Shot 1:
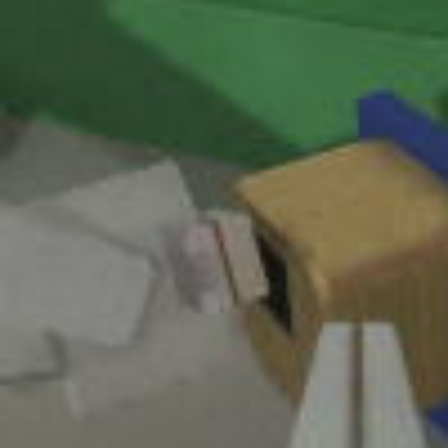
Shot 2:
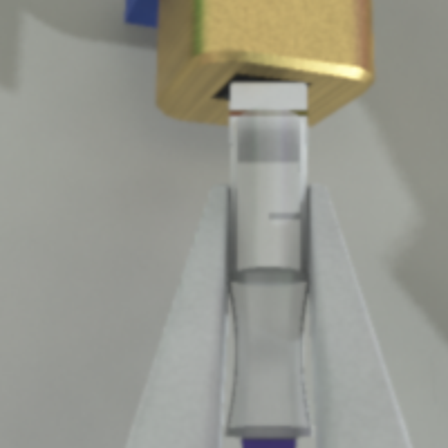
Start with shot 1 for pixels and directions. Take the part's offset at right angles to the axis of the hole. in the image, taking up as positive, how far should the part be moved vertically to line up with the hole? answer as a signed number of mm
-5.9 mm

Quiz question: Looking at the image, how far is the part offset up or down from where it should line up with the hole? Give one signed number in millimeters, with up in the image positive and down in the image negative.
+5.9 mm

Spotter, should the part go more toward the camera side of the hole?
No

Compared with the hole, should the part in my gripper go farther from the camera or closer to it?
It should go farther from the camera.
